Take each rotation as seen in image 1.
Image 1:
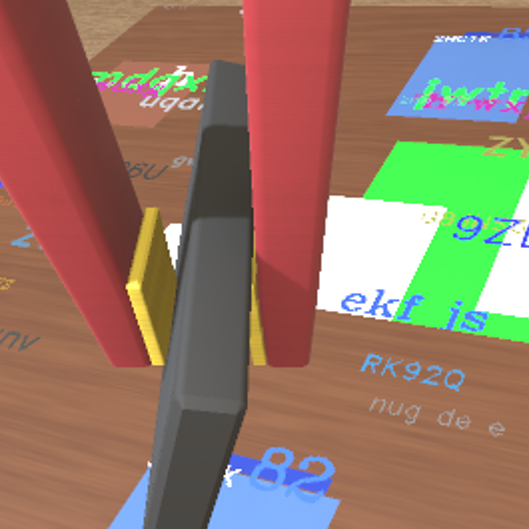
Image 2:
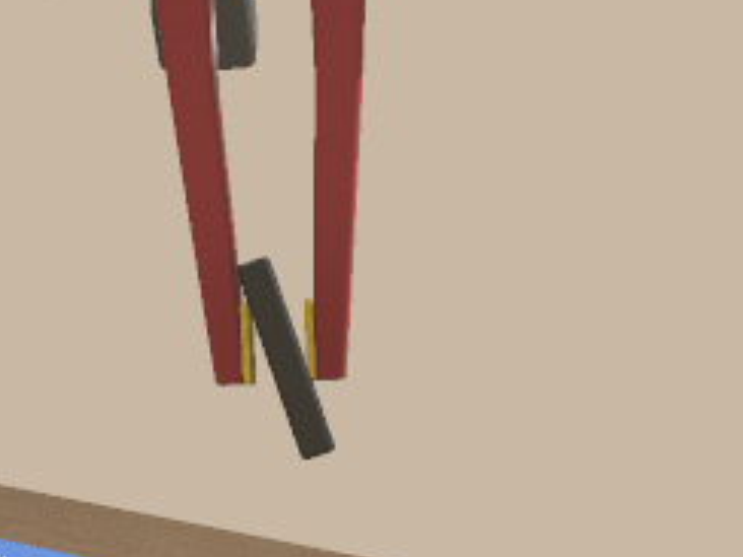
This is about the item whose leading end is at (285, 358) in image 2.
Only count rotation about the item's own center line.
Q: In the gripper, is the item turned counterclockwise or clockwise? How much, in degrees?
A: Clockwise, 16.2°
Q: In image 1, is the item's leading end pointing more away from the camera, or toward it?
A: Away
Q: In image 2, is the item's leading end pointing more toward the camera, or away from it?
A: Toward
